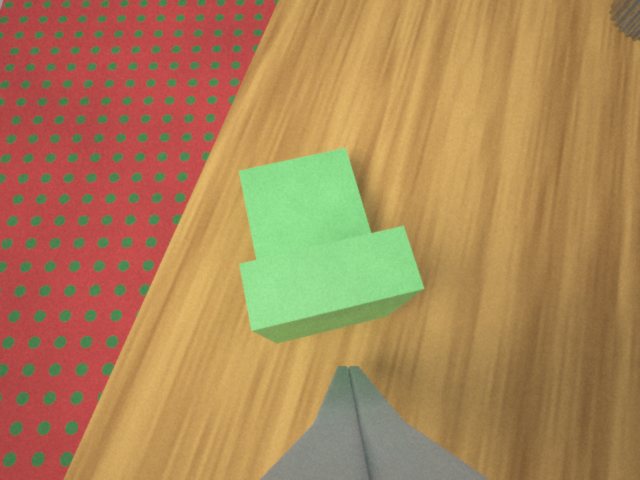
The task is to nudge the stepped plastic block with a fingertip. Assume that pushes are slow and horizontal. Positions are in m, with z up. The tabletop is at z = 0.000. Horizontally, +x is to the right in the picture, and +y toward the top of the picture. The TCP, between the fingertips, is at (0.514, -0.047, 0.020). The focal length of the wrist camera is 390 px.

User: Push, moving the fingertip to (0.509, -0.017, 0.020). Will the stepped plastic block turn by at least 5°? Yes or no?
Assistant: No

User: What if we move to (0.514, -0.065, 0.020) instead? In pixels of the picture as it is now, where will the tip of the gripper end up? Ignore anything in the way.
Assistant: (349, 431)
